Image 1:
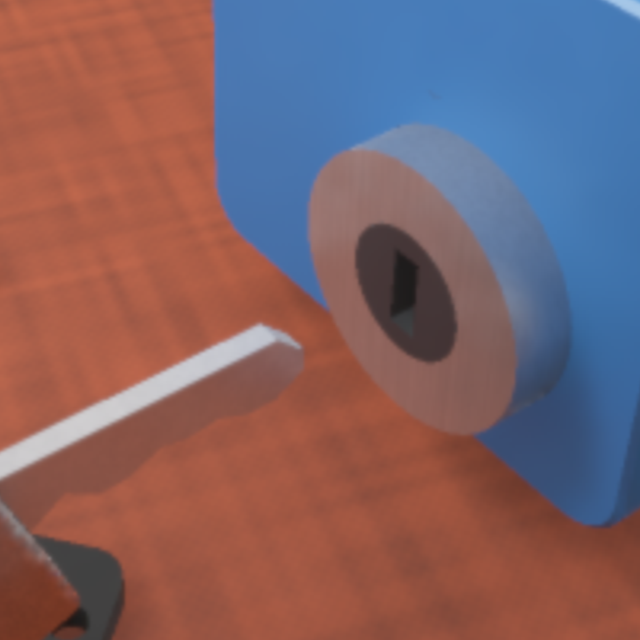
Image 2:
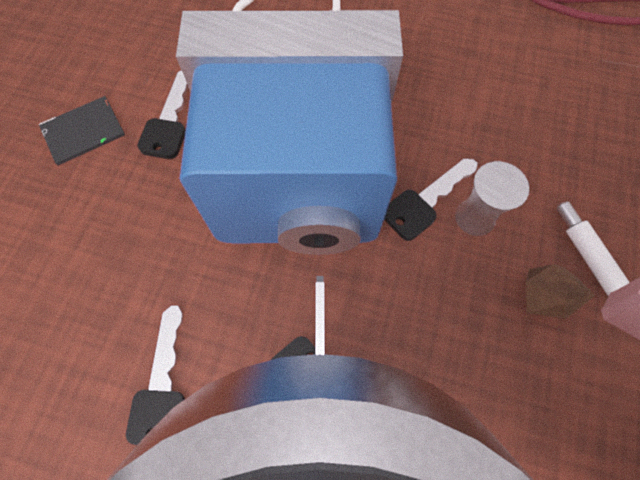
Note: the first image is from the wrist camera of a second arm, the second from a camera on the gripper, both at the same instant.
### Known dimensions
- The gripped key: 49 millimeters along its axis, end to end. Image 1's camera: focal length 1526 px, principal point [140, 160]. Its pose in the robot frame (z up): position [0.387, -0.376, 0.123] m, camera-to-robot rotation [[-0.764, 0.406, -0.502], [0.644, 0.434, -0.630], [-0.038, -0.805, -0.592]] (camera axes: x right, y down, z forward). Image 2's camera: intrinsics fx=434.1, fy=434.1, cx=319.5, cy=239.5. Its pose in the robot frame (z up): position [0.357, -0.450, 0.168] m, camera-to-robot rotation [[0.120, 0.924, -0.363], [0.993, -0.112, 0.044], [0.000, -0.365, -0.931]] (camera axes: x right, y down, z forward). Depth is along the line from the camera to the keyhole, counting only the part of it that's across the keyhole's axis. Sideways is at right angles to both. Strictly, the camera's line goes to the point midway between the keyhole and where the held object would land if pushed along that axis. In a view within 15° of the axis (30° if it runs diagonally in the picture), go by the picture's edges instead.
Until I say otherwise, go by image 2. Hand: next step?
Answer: It's lined up and straight, so guide it straight in.
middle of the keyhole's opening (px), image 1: [404, 293]
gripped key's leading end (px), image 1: [295, 351]
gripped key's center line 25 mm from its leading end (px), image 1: [53, 474]
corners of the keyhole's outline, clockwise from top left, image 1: [396, 248], [419, 266], [412, 337], [390, 318]
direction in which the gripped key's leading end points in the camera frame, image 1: [0.84, -0.35, 0.42]
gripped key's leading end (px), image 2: [320, 277]
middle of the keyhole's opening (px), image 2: [319, 241]
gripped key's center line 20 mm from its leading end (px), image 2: [320, 337]
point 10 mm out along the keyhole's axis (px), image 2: [319, 268]
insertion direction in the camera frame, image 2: [0.00, -0.93, 0.37]
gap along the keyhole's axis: 13.0 mm
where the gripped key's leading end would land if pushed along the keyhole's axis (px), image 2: [319, 241]
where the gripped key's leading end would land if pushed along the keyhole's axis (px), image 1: [406, 294]
